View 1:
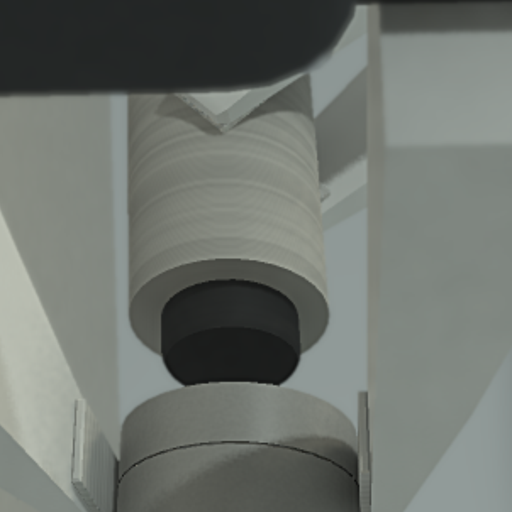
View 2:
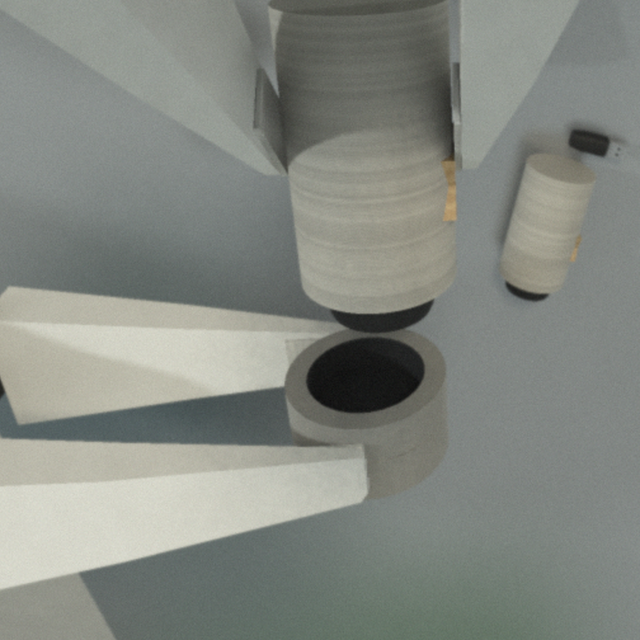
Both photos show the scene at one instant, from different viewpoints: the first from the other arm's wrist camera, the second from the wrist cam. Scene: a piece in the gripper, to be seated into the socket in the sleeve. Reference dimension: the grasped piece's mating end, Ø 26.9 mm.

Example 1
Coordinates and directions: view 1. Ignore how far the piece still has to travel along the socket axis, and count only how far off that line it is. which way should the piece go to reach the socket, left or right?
right

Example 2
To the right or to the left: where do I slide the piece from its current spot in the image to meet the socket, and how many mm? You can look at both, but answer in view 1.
To the right, 2 mm

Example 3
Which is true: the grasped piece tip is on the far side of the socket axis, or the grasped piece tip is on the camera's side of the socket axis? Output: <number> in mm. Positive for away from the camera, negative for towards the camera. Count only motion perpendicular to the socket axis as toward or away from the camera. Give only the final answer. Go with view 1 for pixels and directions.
+6

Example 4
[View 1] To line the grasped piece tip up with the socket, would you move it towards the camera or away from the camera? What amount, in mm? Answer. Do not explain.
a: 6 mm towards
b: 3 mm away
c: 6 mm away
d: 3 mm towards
a

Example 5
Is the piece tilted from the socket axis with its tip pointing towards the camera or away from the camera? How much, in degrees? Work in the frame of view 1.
0°

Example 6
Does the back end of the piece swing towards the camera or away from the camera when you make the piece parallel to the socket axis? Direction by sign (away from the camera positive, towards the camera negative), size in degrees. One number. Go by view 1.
0

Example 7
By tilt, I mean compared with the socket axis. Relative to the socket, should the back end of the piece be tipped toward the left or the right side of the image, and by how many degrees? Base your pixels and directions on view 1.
Toward the right side, 3 degrees

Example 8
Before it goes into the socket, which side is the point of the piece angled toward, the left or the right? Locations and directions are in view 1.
It's angled toward the right.
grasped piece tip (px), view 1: (232, 363)
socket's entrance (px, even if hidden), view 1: (240, 441)
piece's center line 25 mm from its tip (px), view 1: (227, 255)
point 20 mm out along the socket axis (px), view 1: (241, 346)
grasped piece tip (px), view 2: (382, 305)
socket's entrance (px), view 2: (366, 372)
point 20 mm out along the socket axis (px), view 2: (359, 310)
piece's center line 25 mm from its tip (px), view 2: (375, 218)
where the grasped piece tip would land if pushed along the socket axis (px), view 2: (387, 366)
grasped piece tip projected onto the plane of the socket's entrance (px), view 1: (231, 455)

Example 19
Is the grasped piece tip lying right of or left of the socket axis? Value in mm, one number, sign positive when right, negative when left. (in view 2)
+6

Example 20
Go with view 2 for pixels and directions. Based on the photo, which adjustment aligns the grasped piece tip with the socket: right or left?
left

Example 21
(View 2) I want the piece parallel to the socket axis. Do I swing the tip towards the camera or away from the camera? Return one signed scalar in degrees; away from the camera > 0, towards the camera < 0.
+3

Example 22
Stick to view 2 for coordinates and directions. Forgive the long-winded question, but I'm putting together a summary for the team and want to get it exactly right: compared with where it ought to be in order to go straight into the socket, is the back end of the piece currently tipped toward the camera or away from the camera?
Away
